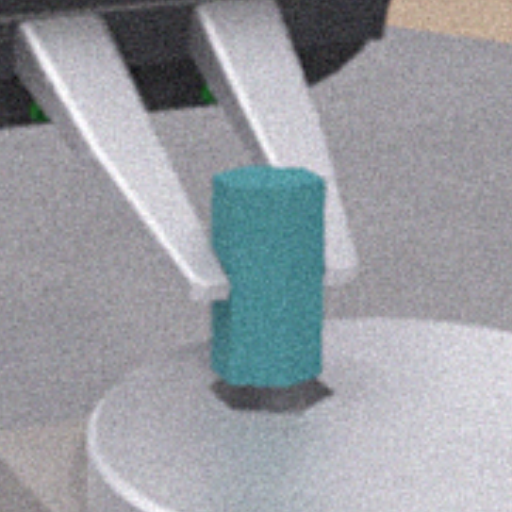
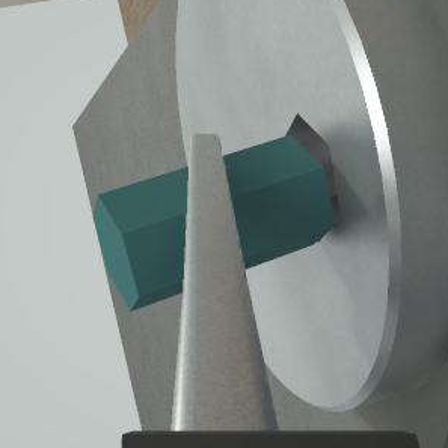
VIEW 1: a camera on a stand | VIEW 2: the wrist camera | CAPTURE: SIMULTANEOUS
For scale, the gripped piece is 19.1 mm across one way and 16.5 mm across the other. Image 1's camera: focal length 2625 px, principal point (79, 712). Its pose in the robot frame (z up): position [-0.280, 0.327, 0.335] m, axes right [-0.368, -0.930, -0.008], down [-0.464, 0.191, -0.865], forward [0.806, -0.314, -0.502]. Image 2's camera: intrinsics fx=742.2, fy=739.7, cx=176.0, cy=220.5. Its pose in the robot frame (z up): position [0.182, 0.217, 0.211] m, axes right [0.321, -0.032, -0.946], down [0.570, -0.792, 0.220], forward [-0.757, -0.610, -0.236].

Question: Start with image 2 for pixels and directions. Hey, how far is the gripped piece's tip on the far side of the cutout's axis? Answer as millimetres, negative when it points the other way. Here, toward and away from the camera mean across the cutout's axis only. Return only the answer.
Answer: -1.8
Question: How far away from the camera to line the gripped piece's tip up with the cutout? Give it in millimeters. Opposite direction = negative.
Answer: 1.8
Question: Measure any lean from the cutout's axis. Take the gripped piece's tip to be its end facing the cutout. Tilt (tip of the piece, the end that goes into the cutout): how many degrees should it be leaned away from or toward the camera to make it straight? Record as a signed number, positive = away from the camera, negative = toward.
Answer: -3°
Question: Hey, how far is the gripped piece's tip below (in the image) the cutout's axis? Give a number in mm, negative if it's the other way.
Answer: 1.8
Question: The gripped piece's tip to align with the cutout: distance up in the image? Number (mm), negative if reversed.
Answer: 1.8
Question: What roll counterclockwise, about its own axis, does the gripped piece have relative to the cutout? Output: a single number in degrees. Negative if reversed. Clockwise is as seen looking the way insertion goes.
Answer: -4
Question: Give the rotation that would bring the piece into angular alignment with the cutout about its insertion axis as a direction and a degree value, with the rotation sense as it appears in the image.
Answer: anticlockwise 4 deg
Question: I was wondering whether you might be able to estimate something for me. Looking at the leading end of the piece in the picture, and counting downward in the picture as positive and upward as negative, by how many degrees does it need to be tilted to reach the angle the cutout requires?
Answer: +5°
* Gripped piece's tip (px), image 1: (266, 371)
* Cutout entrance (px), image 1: (270, 389)
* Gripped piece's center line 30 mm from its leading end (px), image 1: (268, 195)
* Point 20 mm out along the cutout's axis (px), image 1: (273, 277)
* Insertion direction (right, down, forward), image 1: [0.01, 0.86, 0.50]
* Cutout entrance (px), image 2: (308, 178)
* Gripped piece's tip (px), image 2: (302, 190)
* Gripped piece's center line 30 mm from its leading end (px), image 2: (133, 248)
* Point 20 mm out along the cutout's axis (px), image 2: (195, 204)
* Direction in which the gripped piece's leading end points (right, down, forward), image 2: [0.91, -0.30, 0.29]
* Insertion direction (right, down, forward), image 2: [0.95, -0.22, 0.24]
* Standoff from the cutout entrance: 2.3 mm
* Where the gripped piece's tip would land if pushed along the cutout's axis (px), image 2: (314, 187)
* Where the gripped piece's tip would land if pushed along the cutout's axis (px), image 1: (265, 384)
